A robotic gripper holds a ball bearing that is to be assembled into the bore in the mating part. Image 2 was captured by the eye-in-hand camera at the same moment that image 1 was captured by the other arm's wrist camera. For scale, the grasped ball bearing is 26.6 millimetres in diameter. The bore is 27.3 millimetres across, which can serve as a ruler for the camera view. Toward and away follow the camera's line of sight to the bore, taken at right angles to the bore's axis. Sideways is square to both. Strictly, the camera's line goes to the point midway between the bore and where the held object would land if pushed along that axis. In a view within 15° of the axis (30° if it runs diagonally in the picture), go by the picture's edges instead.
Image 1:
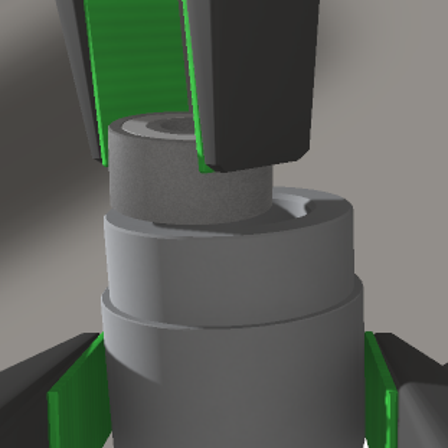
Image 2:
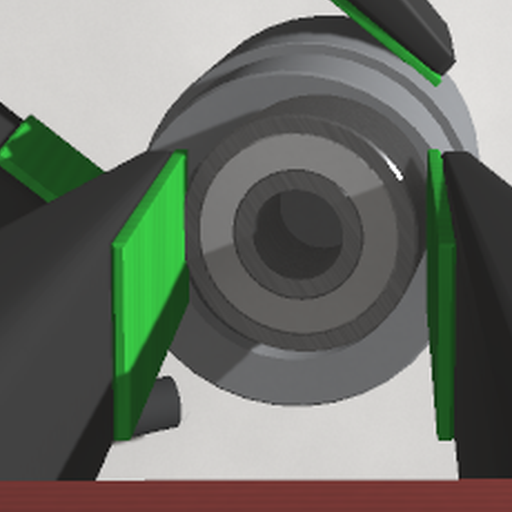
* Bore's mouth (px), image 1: (228, 208)
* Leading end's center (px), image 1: (191, 201)
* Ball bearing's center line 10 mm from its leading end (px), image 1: (191, 141)
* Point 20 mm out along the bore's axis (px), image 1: (222, 85)
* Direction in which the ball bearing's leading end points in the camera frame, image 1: [-0.03, 0.95, 0.32]
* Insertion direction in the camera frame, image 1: [0.03, 0.97, 0.25]
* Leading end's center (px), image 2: (321, 205)
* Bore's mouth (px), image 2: (292, 241)
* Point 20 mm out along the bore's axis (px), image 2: (267, 294)
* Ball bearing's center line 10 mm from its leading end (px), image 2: (302, 228)
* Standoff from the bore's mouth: 1.4 mm
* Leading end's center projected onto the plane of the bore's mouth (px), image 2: (323, 202)
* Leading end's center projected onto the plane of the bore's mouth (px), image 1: (192, 209)

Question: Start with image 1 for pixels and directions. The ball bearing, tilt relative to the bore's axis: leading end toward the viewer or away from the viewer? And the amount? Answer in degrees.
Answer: 5 degrees away

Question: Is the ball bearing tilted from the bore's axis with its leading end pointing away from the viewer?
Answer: Yes

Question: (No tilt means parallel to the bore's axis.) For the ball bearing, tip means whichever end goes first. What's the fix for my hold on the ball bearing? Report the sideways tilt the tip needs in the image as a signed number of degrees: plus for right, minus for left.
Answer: 3°

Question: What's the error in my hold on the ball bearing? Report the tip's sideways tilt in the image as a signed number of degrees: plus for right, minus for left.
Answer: -3°

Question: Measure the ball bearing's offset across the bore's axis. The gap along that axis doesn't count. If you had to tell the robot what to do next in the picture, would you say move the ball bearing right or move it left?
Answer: I'd say move it right.

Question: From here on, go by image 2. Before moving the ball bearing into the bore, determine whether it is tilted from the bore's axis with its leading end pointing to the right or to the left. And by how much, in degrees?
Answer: 5 degrees right

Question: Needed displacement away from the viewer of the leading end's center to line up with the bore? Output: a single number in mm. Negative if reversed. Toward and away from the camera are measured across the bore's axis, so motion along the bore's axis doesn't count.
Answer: 5.9

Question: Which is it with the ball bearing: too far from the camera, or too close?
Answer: Too close to the camera, 5.9 mm.
